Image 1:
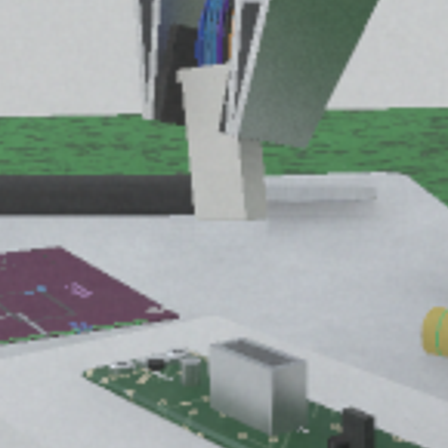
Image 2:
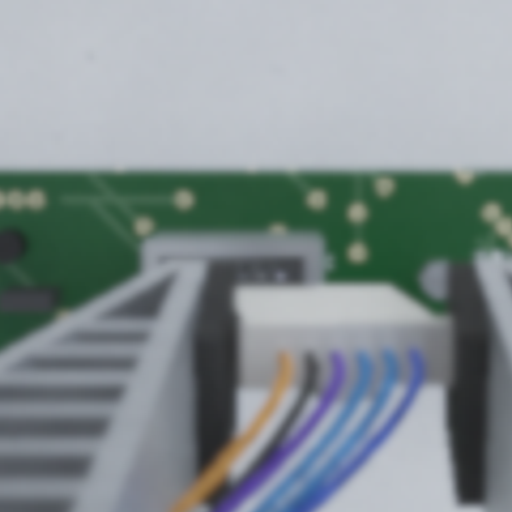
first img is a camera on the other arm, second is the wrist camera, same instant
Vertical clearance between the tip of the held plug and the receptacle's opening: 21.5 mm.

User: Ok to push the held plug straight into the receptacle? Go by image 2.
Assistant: Not yet. Tilt the held plug's tail end 8° left, pivoting on its tip. Move the held plug 0.81 cm left and 0.09 cm up in the image. Then slide it straight in.
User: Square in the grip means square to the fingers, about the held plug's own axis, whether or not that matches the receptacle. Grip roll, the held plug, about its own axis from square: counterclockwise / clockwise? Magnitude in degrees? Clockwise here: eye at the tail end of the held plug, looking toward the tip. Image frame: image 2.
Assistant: 0°
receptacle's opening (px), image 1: (257, 353)
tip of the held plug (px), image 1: (231, 219)
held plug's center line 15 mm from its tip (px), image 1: (222, 130)
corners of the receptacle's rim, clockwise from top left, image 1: (219, 345), (241, 340), (296, 361), (273, 366)
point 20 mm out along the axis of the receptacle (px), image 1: (255, 236)
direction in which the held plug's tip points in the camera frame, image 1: [0.09, 0.99, 0.14]
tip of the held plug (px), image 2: (306, 311)
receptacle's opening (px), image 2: (232, 277)
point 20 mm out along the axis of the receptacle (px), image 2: (218, 299)
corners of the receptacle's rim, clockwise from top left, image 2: (158, 254), (305, 254), (305, 300), (158, 300)
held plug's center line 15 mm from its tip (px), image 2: (328, 335)
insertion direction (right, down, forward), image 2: [0.00, -0.11, 0.99]
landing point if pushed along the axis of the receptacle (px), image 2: (310, 286)
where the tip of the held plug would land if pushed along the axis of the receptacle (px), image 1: (233, 341)
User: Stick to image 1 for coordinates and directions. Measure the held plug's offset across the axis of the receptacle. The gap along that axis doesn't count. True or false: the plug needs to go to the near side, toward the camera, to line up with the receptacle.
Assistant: True
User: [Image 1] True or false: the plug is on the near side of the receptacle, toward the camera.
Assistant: False
